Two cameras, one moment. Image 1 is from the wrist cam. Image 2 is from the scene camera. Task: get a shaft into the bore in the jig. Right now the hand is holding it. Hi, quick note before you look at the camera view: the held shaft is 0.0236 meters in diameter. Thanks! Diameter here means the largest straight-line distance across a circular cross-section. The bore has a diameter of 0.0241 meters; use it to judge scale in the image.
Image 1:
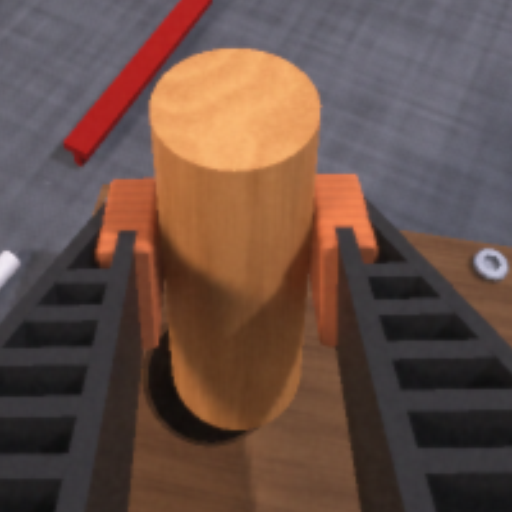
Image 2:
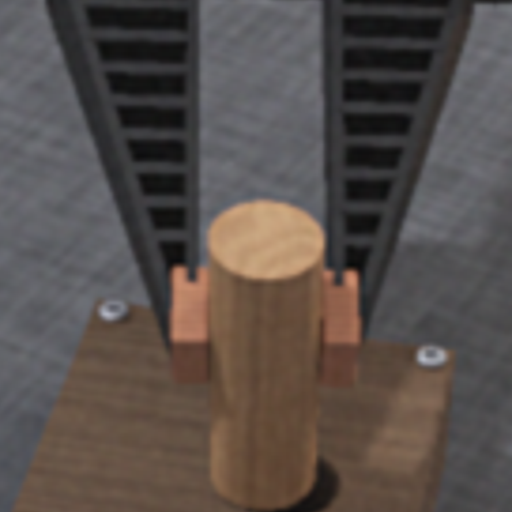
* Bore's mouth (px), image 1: (211, 370)
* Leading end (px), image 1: (236, 364)
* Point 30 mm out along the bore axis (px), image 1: (205, 293)
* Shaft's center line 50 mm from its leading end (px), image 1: (235, 185)
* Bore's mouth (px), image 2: (283, 482)
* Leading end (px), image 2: (262, 472)
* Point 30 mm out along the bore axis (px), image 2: (287, 375)
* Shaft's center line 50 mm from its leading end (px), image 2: (265, 302)
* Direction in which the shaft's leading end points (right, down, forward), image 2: [-0.05, 0.58, 0.82]
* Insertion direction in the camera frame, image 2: [-0.06, 0.66, 0.75]
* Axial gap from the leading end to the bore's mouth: 2.9 mm
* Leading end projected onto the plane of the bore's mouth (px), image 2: (262, 481)
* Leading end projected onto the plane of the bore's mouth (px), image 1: (236, 371)
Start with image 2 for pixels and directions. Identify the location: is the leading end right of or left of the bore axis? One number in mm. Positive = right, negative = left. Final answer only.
-4.7
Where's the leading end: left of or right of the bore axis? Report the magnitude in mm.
Left, 4.7 mm
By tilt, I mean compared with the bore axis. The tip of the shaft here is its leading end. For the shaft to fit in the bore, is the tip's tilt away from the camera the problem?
Yes
